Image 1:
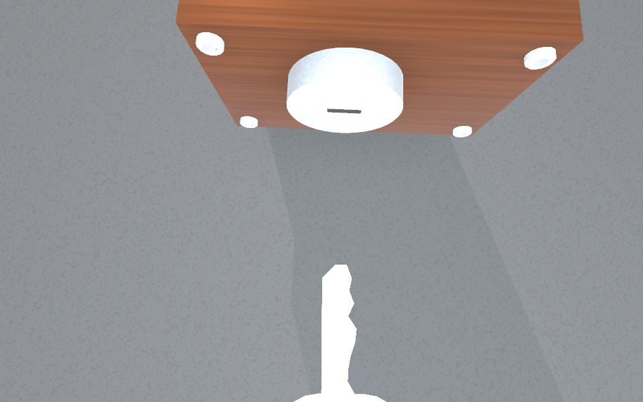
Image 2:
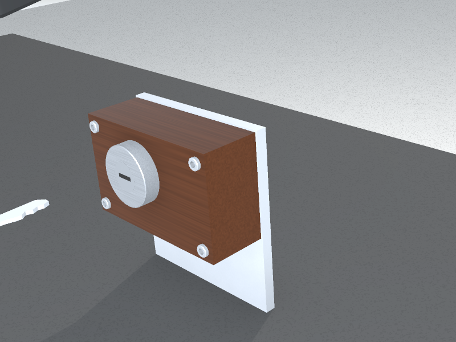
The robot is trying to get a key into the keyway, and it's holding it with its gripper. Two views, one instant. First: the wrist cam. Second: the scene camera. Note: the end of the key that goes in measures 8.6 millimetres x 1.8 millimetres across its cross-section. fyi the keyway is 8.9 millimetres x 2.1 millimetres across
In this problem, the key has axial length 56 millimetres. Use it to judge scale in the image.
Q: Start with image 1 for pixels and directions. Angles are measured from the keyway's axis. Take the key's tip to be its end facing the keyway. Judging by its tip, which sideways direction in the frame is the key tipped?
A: Left

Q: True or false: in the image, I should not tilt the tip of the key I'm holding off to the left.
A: True

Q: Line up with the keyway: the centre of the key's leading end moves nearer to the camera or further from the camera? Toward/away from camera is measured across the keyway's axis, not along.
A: Further

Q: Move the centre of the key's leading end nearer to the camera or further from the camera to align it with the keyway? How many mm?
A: Further, 3.2 mm
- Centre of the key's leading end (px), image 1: (340, 264)
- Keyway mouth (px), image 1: (344, 111)
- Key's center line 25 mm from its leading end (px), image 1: (341, 381)
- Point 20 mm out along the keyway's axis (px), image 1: (341, 185)
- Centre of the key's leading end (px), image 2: (47, 202)
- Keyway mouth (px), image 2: (124, 177)
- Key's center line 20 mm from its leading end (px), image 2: (4, 220)
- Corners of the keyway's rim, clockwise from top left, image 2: (118, 172), (130, 177), (130, 181), (119, 176)
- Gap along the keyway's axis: 39.7 mm
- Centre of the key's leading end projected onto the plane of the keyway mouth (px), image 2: (124, 170)
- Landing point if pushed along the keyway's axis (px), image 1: (346, 105)
